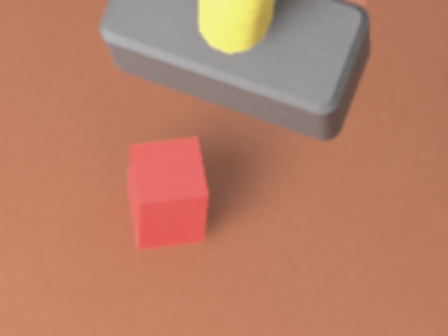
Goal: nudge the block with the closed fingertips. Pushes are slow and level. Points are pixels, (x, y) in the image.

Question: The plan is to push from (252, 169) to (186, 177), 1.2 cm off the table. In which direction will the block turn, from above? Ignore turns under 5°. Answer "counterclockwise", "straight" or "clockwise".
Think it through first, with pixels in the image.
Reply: In the image, it goes mostly left.
The center of mass is at (167, 194). Projected to the push's height, it's at (166, 198).
The push's line passes above the center of mass.
Pushing left, above the center of mass, turns it counterclockwise.
Answer: counterclockwise
